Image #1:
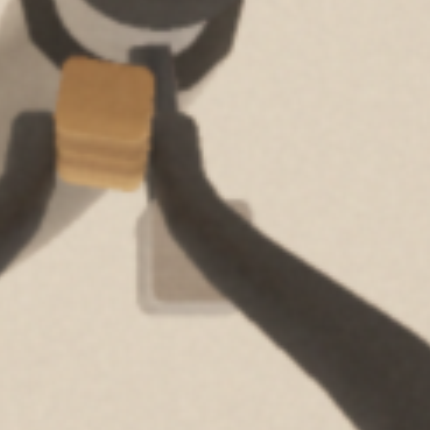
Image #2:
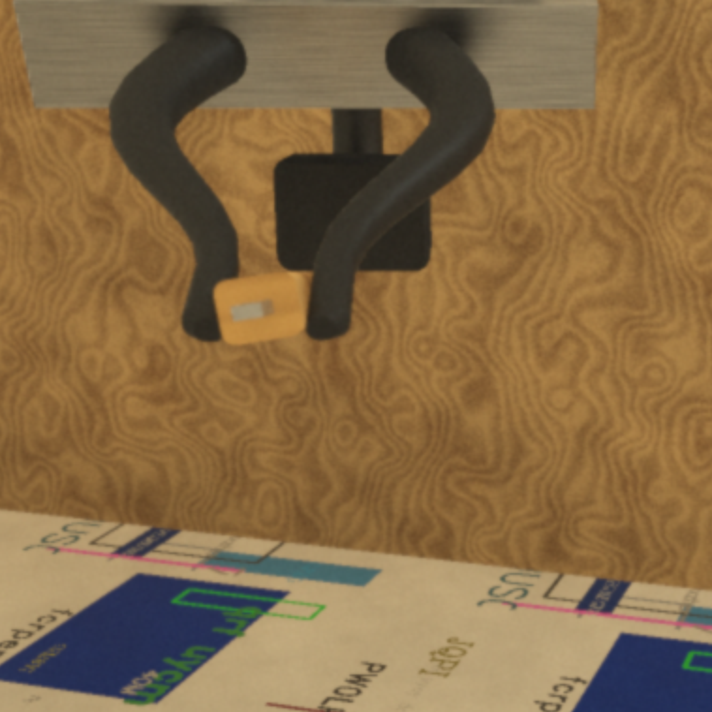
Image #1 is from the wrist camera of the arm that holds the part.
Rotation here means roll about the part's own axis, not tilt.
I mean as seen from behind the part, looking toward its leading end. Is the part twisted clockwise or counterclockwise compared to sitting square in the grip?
Clockwise

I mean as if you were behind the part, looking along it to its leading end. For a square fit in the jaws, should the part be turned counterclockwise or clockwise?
Counterclockwise

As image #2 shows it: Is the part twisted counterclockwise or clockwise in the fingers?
Counterclockwise
